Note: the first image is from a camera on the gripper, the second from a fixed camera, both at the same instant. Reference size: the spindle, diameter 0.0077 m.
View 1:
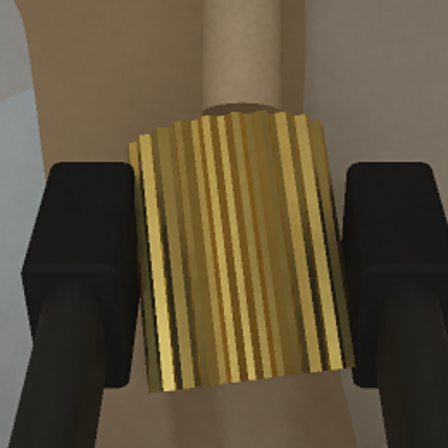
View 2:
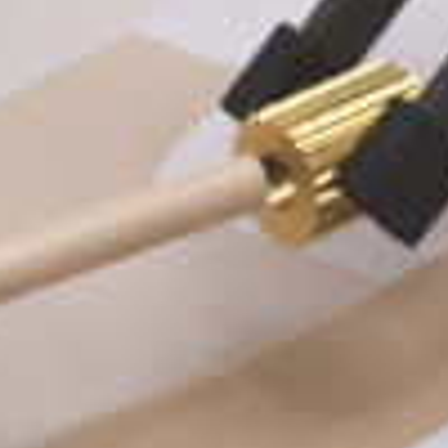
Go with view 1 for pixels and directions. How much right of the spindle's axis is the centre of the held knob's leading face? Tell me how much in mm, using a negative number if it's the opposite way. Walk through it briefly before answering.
Leading end at (225, 140), spindle at (241, 114)
Gap along the axis ≈ 2.5 mm
Pushed straight on, it lands at (225, 114)
Its miss has a component of 16.4 px left
Scale that way ≈ 10.44 px/mm
Offset = 16.4 / 10.44 = 1.6 mm
=> -1.6
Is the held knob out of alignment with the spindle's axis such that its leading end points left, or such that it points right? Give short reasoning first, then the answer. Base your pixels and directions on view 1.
Leading end at (225, 140)
20 mm back along its center line: (251, 356)
If it were straight, that would be at (224, 358)
The difference has a component of 27.4 px right
At about 11.22 px/mm, that's 27.4 / 11.22 = 2.4 mm
Its back end leans asin(2.4 / 20) = 7° that way, so its leading end points left
=> Left
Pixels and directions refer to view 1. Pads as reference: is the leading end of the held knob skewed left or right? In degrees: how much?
Left, 7 degrees
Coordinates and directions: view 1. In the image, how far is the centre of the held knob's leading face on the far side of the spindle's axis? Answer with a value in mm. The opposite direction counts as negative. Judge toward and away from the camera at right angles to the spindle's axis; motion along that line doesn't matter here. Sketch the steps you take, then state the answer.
View 1: leading end at (225, 140), spindle at (241, 114)
View 2: leading end at (274, 182), spindle at (253, 182)
Let g be the gap along the axis, d the offset away from view 1's camera, and s the offset to the right in view 1
s ≈ -1.6 mm
In view 1 it looks 2.5 mm out along the axis: 0.96 g + 0.27 d = 2.5
In view 2 it looks 1.0 mm across the axis (down is positive): 0.85 d - 0.53 s = 1.0
Solving: g = 2.6 mm, d = 0.2 mm
=> +0.2
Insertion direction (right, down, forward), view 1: [0.00, -0.96, 0.29]
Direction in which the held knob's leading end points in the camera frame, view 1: [-0.12, -0.95, 0.28]
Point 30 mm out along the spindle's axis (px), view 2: (434, 117)
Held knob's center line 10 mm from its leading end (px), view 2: (330, 157)
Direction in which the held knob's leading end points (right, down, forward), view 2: [-0.79, 0.45, -0.41]
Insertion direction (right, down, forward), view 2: [-0.86, 0.39, -0.33]
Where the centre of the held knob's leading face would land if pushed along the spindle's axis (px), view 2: (259, 188)
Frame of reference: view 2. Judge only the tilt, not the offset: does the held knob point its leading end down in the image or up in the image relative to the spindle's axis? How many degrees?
Down, 4 degrees
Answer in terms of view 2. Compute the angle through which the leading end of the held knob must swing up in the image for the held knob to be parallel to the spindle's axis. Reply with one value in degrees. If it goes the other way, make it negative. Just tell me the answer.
+4
